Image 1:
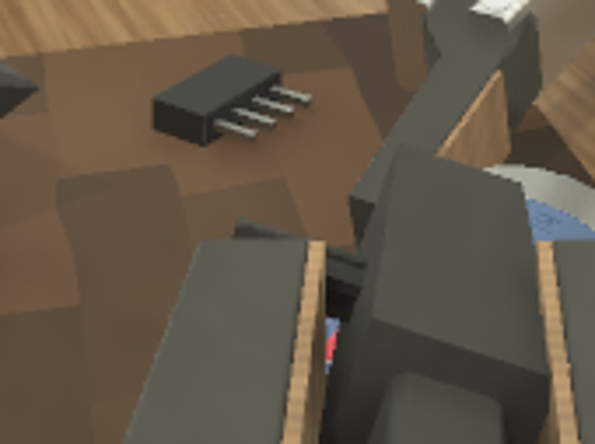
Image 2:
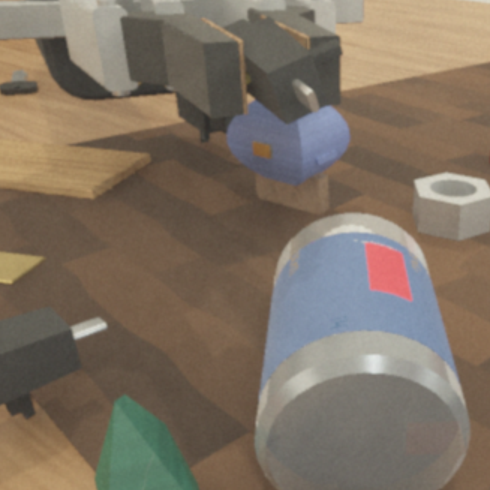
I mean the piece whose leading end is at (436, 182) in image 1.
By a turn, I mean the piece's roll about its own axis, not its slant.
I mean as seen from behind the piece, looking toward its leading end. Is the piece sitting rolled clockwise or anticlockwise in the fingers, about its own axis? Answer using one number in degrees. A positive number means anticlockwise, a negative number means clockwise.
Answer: -19

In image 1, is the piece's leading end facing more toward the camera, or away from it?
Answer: Away

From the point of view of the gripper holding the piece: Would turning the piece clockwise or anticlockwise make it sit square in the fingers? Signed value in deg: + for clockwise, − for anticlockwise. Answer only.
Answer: -19
